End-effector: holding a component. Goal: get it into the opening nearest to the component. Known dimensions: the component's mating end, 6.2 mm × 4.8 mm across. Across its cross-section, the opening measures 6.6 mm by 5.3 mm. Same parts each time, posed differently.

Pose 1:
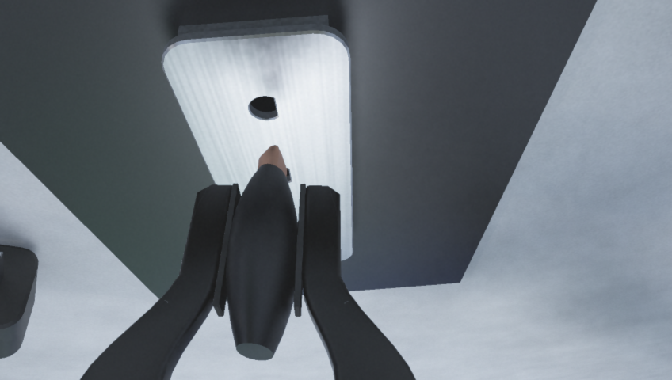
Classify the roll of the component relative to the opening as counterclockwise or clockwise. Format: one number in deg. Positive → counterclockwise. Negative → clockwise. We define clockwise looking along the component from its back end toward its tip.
11

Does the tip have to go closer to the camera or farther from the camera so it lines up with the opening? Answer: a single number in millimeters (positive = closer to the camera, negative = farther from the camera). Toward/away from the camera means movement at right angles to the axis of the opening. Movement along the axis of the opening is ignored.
3.2
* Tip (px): (275, 150)

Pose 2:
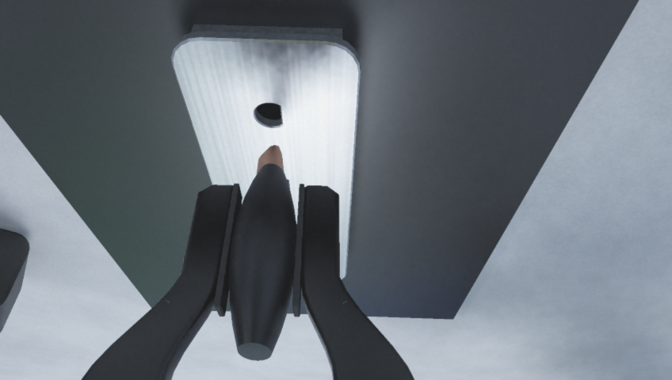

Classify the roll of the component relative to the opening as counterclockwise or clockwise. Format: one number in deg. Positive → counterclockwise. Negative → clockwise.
0

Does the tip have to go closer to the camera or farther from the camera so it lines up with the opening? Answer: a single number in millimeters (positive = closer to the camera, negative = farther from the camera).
3.1
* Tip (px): (275, 150)

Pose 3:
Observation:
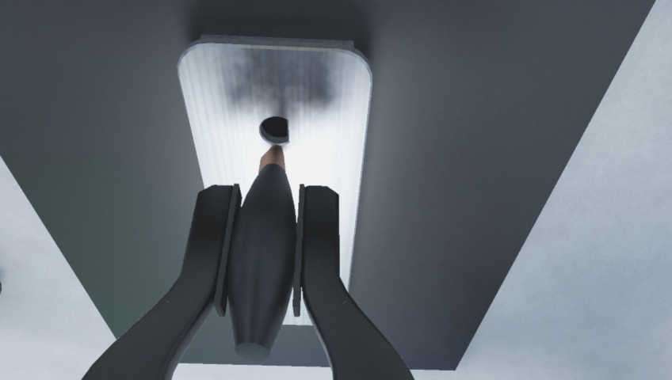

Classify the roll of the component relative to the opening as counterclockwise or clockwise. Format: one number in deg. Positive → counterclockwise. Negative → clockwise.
2

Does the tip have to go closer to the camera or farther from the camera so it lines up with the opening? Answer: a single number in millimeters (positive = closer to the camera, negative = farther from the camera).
4.4
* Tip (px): (277, 150)

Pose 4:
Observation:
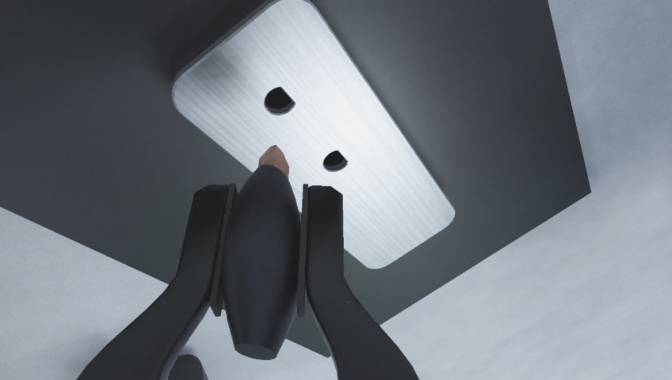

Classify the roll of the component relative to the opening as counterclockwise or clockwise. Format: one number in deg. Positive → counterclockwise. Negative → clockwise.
-3

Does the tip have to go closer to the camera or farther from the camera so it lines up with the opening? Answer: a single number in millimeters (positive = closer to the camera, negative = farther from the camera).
2.3
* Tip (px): (276, 150)
